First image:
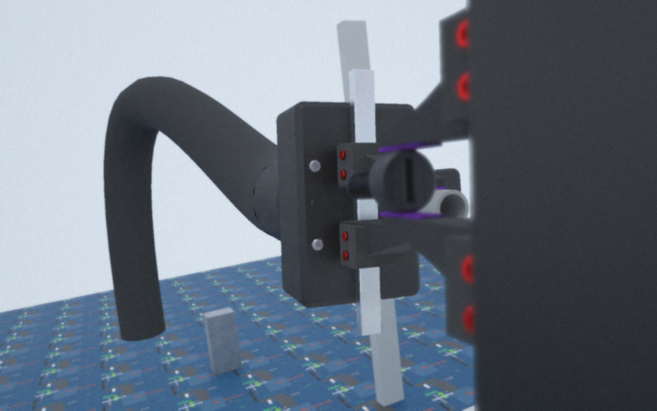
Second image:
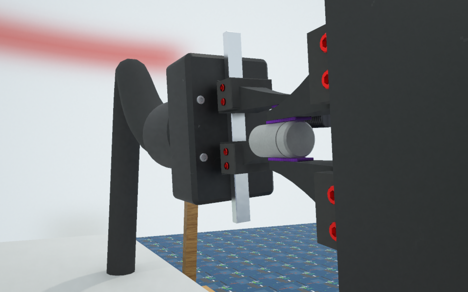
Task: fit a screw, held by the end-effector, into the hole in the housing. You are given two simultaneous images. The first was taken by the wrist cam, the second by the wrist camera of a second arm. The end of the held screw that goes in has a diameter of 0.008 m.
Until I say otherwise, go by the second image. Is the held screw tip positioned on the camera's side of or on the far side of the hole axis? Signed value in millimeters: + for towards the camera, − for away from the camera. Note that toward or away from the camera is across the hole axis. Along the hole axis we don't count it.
-32.7
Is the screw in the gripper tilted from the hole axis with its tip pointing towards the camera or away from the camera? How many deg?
Towards, 0.8°
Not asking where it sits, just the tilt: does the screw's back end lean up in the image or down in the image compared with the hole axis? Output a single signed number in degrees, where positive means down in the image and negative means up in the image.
-2.1
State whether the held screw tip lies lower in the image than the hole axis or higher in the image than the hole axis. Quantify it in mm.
Higher, 6.5 mm
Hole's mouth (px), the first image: x=452, y=208
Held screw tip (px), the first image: x=358, y=186
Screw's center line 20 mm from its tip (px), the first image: x=388, y=183
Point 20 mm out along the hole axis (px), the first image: x=494, y=211
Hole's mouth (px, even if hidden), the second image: x=263, y=141
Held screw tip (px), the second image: x=329, y=118
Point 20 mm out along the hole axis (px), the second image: x=240, y=142
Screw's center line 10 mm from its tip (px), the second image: x=314, y=119
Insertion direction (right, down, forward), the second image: [0.42, -0.01, -0.91]
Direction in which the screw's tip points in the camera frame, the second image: [0.41, 0.02, -0.91]
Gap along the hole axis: 0.3 mm
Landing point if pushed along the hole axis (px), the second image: x=329, y=118
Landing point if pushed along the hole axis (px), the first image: x=357, y=186
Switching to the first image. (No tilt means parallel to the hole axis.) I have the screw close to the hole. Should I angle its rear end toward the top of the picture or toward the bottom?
Bottom
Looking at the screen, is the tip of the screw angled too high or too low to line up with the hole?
Too low
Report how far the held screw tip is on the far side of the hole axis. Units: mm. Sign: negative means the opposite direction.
-32.8
